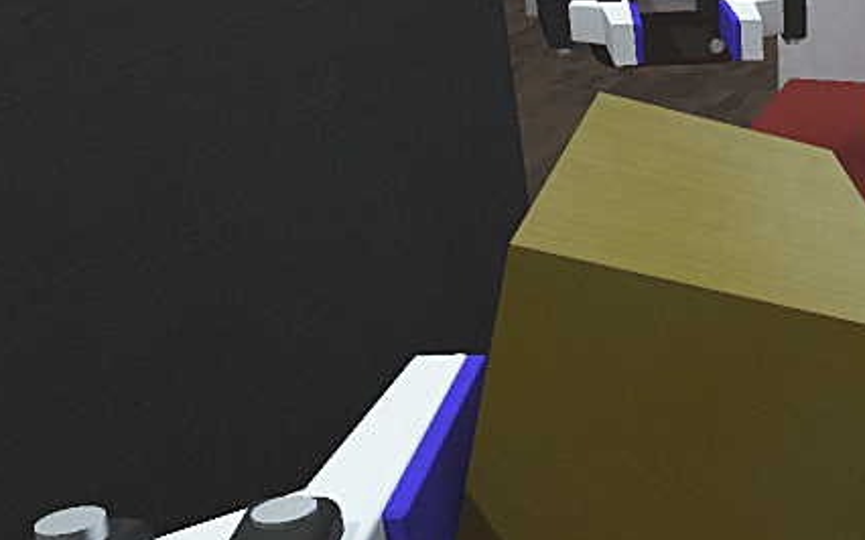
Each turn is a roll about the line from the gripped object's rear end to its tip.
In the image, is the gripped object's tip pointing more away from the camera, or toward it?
Away
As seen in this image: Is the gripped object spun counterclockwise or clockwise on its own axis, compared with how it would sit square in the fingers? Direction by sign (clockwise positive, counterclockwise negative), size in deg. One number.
16
